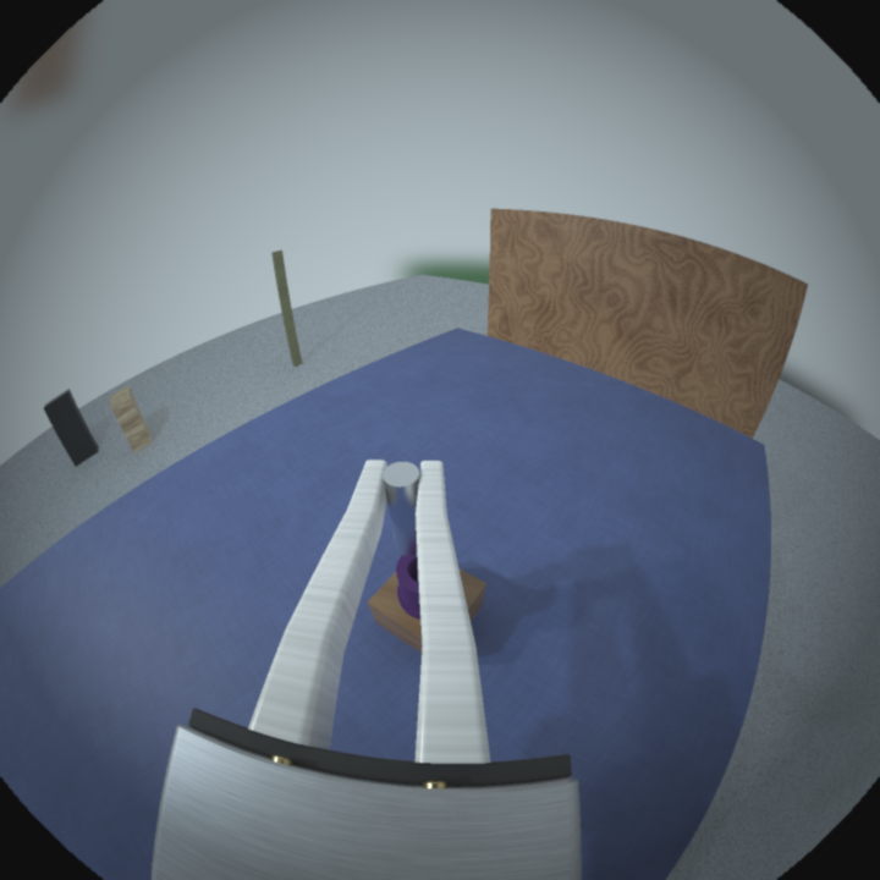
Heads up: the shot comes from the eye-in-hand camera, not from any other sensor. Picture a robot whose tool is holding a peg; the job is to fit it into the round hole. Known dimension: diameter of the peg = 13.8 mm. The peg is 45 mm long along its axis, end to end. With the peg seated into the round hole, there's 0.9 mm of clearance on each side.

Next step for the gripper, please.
Shift the peg 5 mm right and 9 mm closer to the camera. Then push it straight in.
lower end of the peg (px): (410,543)
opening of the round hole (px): (424,568)
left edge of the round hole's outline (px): (408,570)
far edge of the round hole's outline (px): (423,555)
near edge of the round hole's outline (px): (426,582)
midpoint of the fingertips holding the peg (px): (405,474)
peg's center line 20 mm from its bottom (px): (406,516)
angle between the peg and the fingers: 90°
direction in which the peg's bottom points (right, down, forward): [0.02, 0.80, 0.61]
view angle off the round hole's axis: 32°
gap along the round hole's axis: 9 mm
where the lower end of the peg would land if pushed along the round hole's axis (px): (411,554)
